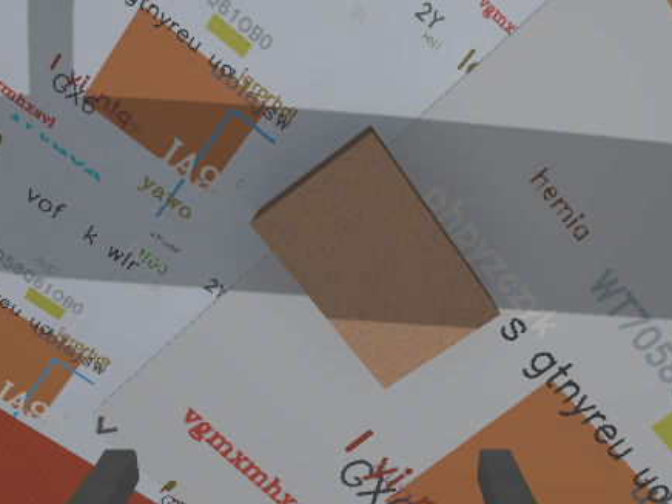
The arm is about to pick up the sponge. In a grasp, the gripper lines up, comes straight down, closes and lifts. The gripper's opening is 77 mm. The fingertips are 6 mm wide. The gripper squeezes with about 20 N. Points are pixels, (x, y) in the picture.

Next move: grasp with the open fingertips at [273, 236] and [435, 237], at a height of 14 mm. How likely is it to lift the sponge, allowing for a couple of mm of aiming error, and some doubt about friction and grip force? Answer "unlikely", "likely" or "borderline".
unlikely
